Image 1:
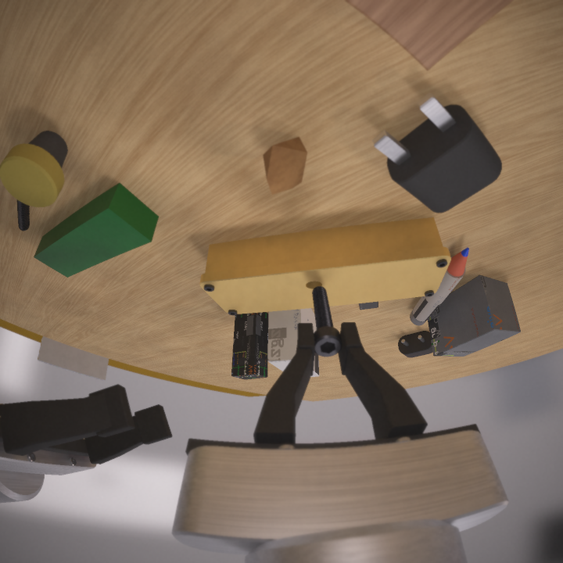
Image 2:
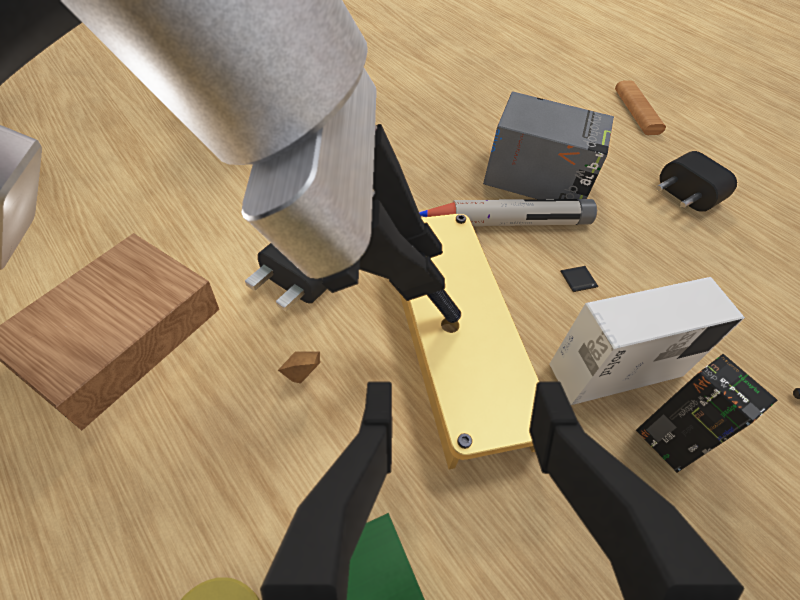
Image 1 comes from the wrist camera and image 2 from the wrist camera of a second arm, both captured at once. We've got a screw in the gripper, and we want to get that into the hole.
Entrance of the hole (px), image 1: [313, 285]
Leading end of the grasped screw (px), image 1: [319, 292]
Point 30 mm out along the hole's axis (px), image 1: [316, 338]
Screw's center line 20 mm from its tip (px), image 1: [322, 314]
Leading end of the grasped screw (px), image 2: [454, 316]
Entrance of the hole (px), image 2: [450, 324]
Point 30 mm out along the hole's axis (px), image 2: [460, 285]
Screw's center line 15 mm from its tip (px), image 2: [441, 299]
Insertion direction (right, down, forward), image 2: [-0.06, 0.60, 0.80]
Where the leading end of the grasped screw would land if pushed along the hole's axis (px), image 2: [453, 320]
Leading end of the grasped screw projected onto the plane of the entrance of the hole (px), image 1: [318, 286]
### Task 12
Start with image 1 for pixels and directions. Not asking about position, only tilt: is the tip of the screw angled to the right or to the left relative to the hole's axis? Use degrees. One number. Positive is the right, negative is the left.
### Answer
-3
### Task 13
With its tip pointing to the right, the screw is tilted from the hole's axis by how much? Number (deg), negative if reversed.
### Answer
-3
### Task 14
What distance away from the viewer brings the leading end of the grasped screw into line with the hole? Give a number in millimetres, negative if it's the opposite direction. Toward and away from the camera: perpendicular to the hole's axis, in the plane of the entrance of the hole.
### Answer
-1.9
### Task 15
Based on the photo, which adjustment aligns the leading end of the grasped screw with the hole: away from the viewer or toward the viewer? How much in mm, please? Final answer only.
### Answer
Toward, 1.9 mm
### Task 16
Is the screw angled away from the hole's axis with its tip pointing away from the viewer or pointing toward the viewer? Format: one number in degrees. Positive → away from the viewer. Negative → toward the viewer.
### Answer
32
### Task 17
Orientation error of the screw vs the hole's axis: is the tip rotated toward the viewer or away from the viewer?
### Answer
Away
